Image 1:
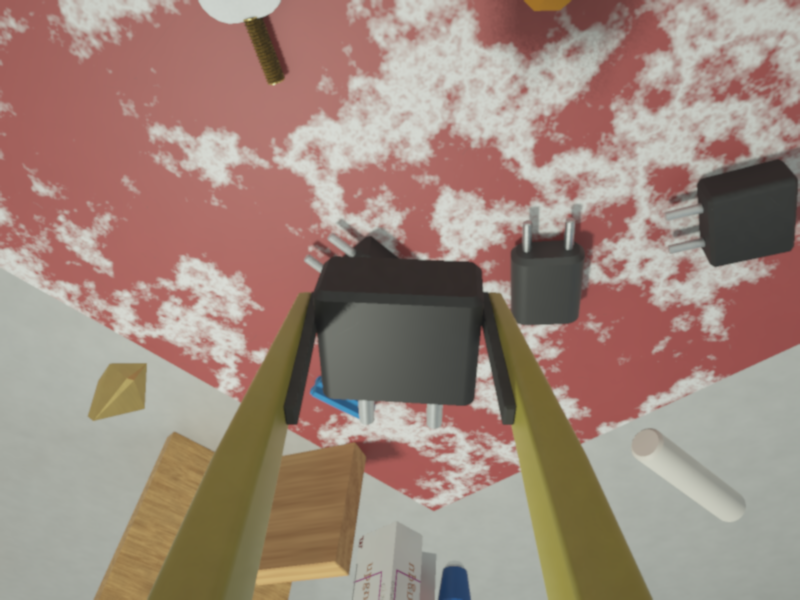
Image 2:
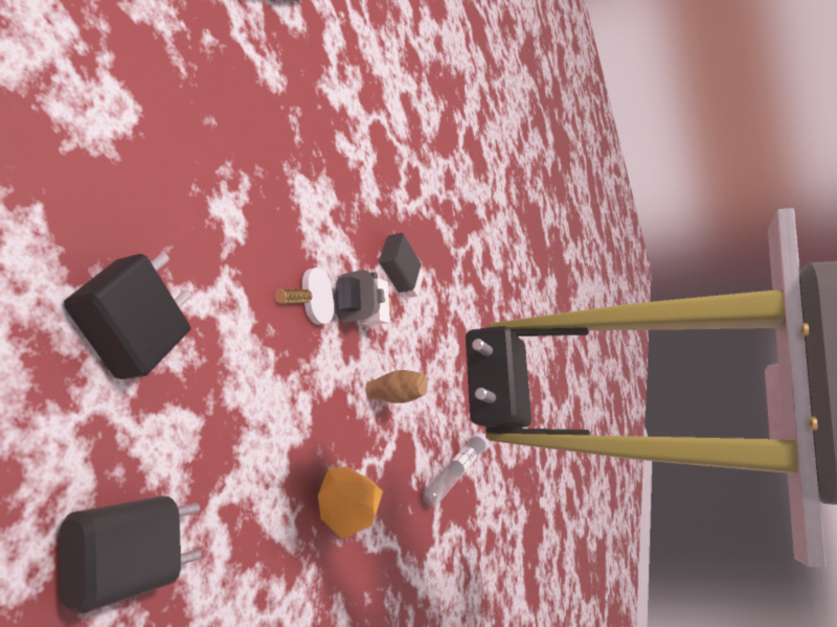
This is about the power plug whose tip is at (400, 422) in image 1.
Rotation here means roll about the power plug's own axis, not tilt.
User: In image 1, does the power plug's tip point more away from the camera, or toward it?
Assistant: Away
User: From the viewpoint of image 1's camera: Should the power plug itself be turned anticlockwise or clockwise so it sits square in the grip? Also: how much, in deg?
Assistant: Anticlockwise, 5°
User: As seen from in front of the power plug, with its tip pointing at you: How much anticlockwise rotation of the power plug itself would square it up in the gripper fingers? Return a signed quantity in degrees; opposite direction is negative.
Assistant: -5
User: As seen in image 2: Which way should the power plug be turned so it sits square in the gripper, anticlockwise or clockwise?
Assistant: Clockwise
